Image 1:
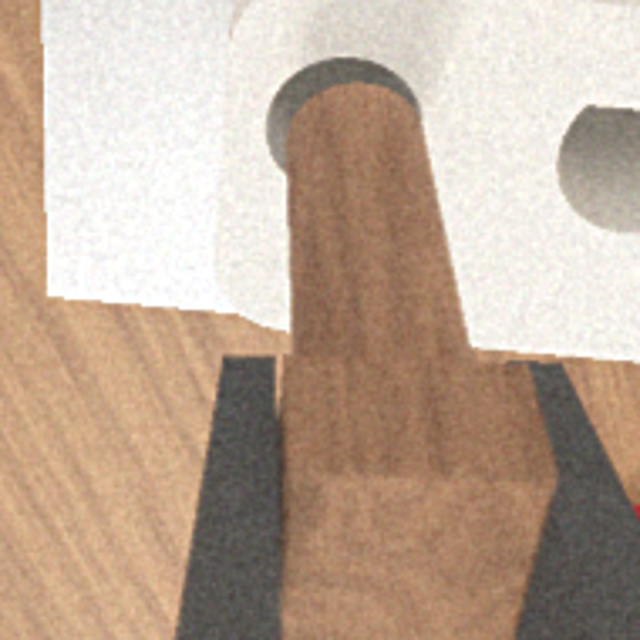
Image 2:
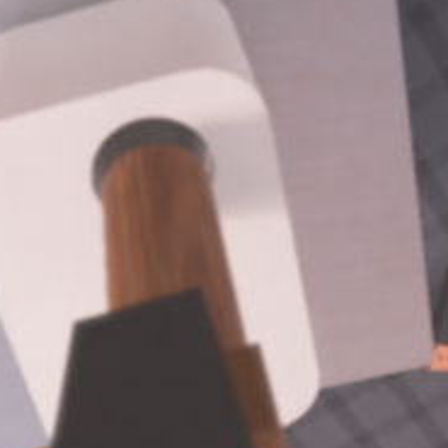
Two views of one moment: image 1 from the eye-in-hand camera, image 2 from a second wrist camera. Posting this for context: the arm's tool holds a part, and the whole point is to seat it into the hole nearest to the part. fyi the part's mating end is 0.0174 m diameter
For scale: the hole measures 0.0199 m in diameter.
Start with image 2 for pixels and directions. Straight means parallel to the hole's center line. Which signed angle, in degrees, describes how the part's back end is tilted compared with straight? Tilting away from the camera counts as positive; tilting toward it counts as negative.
+2.2°
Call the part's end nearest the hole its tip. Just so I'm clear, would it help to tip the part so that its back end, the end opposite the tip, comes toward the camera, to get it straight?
Yes
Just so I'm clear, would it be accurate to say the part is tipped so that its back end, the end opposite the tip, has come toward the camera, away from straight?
No
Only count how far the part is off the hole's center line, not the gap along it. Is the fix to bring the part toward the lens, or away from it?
Toward the lens, 1.3 mm.
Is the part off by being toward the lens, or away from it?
Away from the lens, 1.3 mm.
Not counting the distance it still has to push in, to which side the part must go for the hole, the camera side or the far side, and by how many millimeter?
To the camera side, 1.3 mm.
